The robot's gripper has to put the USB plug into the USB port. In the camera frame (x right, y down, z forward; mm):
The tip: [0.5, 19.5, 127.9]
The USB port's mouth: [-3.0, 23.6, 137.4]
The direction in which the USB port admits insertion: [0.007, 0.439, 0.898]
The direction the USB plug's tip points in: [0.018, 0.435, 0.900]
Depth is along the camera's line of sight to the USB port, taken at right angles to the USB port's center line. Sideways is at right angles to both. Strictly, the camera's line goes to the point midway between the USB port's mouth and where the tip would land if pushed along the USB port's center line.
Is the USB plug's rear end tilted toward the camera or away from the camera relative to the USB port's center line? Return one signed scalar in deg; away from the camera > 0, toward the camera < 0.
0
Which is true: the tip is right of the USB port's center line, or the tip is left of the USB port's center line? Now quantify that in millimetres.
3.6 mm right
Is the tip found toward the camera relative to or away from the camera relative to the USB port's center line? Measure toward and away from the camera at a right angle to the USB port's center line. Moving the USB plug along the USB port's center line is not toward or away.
toward
